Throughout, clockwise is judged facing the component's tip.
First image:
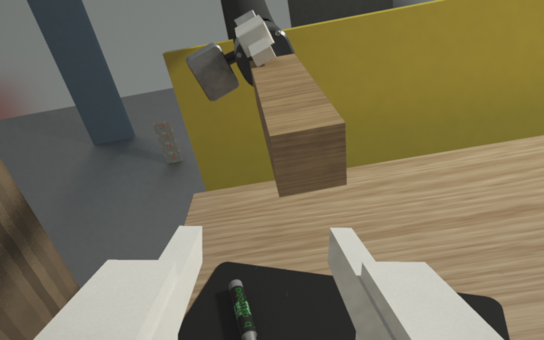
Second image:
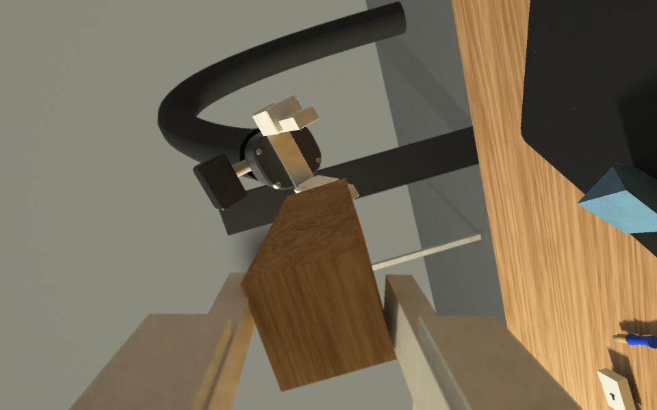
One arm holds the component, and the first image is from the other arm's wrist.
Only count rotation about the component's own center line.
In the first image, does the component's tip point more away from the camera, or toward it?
toward
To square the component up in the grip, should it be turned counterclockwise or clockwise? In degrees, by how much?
counterclockwise, 19.2°
